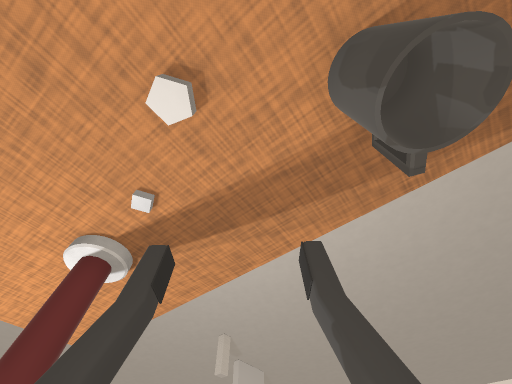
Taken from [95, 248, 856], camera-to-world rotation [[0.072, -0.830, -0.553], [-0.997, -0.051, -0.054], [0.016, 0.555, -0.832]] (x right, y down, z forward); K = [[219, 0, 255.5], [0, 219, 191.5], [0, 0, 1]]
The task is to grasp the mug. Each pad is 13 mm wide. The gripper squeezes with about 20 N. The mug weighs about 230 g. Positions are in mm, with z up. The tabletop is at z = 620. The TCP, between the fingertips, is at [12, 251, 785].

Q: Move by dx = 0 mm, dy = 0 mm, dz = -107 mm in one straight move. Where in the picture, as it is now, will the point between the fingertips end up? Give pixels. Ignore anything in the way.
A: [243, 157]

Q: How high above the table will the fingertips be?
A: 57 mm

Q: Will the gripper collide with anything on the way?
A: No

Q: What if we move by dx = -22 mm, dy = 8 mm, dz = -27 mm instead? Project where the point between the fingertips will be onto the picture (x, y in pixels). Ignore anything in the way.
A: [225, 243]

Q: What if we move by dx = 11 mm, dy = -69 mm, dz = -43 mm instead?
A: [351, 191]
